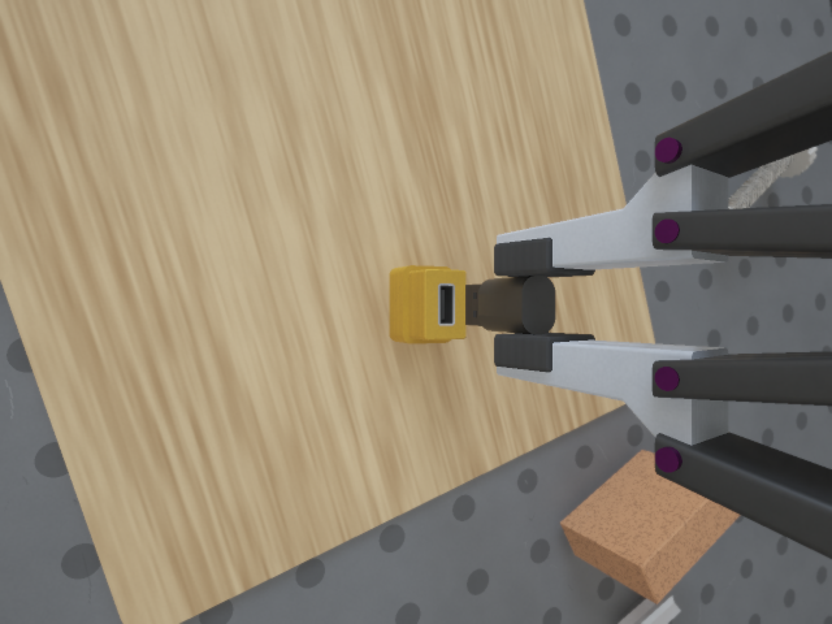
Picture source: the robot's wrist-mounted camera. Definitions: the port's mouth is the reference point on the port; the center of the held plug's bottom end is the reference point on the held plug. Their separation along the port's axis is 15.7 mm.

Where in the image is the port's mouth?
x=446, y=304
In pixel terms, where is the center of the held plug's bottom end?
x=471, y=304
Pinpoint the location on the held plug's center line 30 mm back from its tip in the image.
x=532, y=305
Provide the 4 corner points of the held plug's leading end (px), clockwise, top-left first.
x=464, y=284, x=477, y=285, x=477, y=324, x=464, y=325
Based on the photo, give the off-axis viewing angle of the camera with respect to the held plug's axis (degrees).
31 deg
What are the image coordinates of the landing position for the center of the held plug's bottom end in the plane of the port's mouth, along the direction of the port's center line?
x=446, y=304
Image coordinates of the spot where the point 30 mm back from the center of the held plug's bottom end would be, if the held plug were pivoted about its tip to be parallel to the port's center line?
x=532, y=304
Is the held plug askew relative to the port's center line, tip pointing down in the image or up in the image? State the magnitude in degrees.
0 deg
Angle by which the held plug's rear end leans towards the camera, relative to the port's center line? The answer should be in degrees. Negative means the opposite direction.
0
